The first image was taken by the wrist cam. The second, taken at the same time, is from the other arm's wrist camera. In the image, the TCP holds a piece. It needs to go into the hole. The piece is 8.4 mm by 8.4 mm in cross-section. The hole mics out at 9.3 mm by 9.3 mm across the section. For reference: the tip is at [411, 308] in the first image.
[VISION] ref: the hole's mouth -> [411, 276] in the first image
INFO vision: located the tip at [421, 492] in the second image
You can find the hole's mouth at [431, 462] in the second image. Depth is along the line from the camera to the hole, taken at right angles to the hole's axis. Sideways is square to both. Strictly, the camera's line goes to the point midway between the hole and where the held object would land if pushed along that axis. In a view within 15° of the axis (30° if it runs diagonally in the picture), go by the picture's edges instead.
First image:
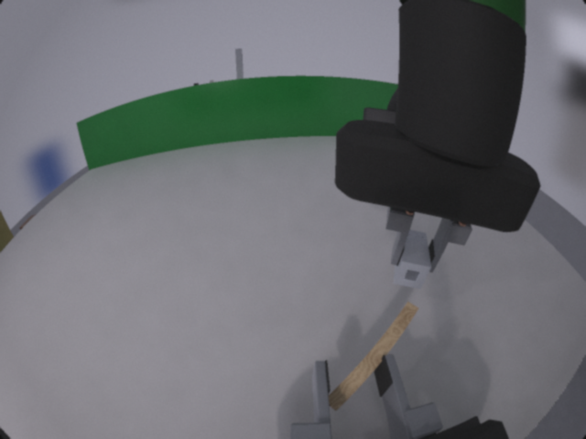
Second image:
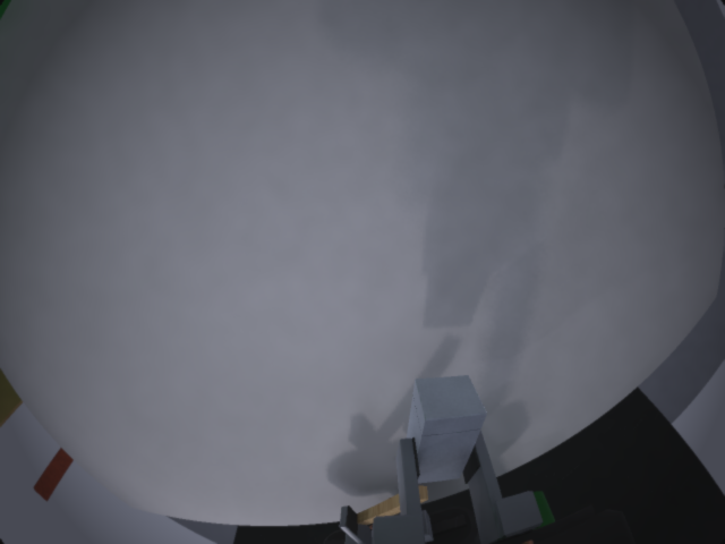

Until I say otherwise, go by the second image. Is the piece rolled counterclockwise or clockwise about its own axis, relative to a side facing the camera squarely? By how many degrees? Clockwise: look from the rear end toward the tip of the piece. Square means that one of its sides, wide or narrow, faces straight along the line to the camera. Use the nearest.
counterclockwise, 29.5 degrees
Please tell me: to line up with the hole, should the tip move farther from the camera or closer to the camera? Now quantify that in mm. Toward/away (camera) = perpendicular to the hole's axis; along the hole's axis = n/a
farther, 1.0 mm
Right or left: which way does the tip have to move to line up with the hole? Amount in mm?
0.0 mm
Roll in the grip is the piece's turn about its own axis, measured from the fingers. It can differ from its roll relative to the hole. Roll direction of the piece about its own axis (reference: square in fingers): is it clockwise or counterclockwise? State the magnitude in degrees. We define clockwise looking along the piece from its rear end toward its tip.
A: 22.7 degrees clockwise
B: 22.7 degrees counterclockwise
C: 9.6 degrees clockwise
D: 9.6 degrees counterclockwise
D
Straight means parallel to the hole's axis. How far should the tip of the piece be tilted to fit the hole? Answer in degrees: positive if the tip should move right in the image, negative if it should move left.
-26.6°
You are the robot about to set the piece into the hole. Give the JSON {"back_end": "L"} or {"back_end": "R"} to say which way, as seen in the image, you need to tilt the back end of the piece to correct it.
{"back_end": "R"}
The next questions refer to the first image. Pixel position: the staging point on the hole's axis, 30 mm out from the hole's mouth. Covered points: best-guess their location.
[411, 308]
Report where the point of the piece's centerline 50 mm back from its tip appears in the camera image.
[362, 371]
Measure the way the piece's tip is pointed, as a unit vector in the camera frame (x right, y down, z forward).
[0.73, -0.47, 0.49]
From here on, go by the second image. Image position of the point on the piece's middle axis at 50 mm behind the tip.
[377, 512]
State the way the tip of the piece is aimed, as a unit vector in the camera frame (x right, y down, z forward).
[0.43, -0.80, -0.41]
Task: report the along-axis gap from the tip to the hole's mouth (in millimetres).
30.8 mm
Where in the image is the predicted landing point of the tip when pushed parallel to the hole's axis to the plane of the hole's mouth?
[430, 463]
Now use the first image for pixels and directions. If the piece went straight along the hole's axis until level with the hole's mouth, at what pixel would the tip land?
[411, 275]
